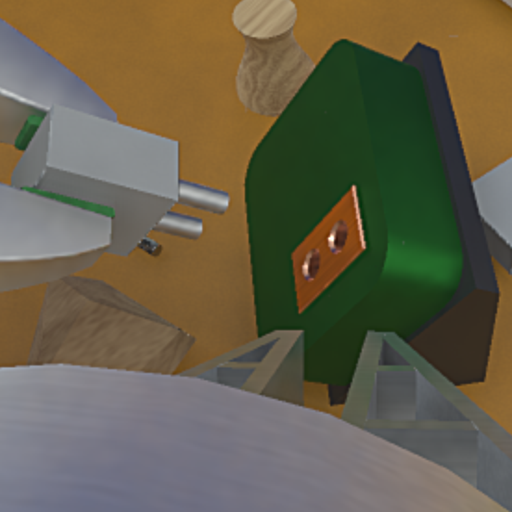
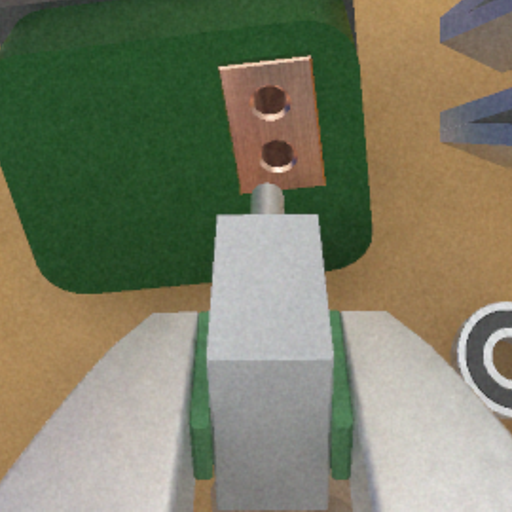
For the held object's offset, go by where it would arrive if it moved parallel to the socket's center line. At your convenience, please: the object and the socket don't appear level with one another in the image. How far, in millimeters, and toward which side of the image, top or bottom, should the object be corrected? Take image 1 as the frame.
Toward the bottom, 1.7 mm
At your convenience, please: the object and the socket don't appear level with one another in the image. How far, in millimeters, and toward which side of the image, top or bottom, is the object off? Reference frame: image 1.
Toward the top, 1.7 mm
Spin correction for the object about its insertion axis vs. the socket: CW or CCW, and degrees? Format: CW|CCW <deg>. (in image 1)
CCW 6.4
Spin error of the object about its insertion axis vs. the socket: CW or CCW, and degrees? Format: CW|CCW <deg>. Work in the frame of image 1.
CW 6.4
